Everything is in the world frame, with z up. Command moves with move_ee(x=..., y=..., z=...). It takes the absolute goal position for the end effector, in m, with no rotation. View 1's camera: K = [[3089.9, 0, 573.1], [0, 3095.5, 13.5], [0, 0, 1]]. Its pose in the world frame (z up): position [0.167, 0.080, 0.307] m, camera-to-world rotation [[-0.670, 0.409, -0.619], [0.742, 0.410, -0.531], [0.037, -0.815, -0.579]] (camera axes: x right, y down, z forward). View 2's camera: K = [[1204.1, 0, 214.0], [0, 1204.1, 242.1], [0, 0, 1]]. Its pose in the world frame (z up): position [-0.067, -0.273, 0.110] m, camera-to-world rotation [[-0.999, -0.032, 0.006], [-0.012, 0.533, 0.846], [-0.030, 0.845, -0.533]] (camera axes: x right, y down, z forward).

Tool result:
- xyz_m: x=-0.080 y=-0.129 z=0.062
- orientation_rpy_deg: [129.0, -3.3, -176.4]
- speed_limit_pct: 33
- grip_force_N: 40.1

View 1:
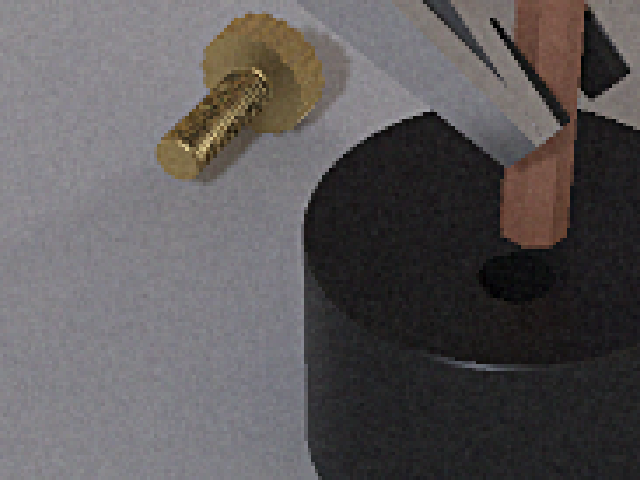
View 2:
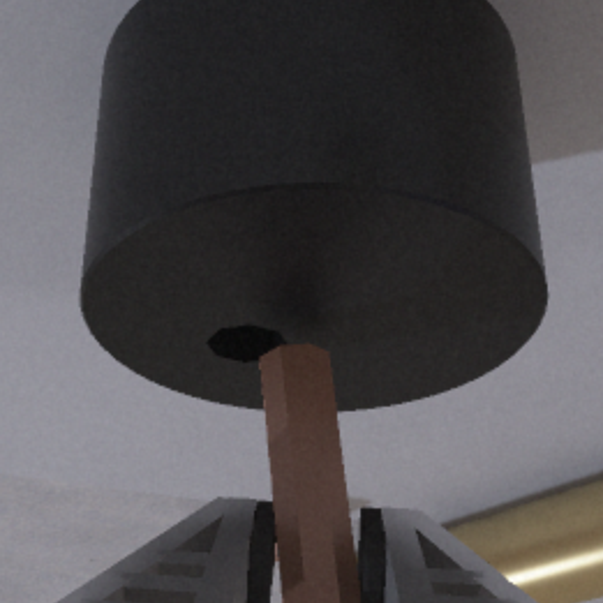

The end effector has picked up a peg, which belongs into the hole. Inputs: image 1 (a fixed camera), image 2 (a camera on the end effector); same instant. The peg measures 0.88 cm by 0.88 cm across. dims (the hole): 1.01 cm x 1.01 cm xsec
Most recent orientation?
[129.0, -3.3, -176.4]
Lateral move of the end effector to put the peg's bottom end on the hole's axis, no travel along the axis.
move_ee(x=-0.074, y=-0.126, z=0.062)
